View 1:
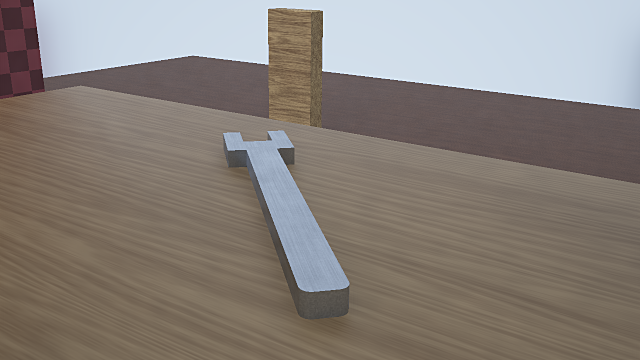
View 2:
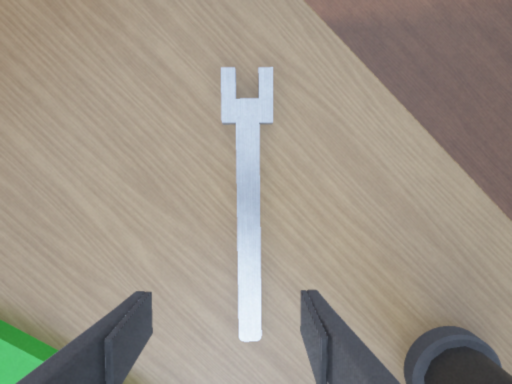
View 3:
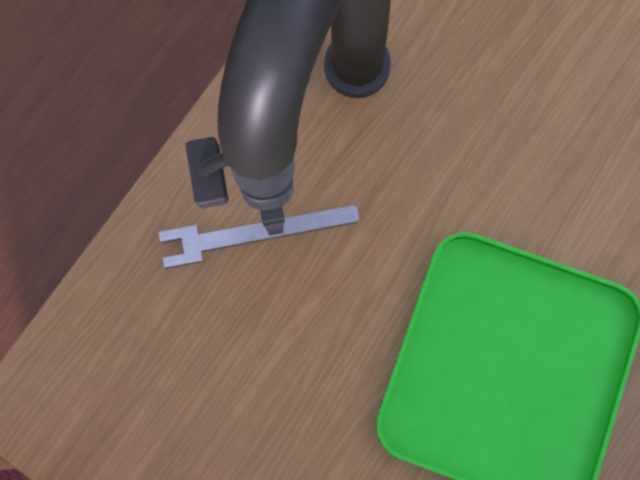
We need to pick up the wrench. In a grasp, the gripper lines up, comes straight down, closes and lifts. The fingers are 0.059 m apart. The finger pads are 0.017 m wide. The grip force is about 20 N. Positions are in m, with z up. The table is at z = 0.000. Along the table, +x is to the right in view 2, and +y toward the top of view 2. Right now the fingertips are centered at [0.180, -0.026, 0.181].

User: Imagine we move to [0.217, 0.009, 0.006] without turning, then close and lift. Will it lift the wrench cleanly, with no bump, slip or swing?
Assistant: No.

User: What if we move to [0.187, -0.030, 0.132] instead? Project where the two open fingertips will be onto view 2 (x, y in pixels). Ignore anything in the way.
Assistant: [192, 279] and [298, 278]

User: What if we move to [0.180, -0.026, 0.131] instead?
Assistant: [180, 271] and [285, 270]

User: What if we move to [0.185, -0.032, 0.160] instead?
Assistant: [177, 304] and [303, 303]

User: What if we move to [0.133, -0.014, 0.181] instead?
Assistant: [32, 282] and [183, 281]
